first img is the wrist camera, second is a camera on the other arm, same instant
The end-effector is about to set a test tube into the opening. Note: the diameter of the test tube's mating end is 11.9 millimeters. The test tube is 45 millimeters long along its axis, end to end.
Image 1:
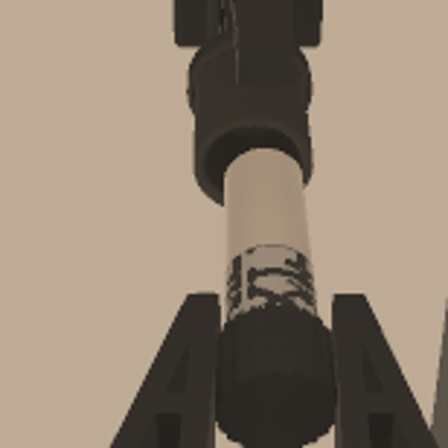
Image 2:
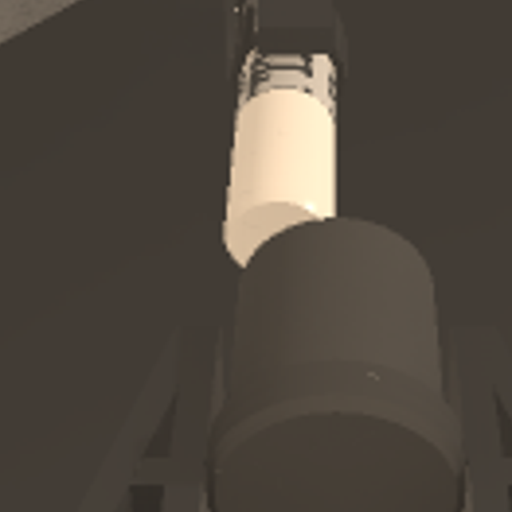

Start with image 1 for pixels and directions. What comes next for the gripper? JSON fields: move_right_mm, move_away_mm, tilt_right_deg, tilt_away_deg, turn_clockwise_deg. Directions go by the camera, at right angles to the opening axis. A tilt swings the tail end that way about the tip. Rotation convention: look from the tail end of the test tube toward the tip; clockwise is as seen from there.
{"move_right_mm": -1.5, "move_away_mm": 6.1, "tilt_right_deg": 0, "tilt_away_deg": 0, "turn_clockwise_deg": 0}
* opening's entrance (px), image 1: [253, 167]
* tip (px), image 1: [263, 176]
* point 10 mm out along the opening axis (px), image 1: [255, 206]
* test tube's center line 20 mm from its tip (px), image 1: [268, 267]
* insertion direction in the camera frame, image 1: [-0.07, -0.60, 0.79]
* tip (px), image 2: [279, 241]
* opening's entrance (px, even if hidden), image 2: [336, 294]
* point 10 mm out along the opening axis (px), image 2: [336, 233]
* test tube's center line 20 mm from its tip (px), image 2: [284, 138]
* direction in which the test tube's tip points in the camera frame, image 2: [0.00, 0.56, -0.83]
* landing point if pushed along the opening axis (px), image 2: [275, 302]
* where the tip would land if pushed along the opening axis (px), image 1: [261, 136]
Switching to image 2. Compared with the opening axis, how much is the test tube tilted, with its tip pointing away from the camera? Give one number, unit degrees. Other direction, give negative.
0
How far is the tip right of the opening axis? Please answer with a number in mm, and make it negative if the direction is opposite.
-6.1
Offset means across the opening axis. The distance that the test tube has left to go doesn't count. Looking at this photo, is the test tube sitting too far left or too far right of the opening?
It's sitting too far left.
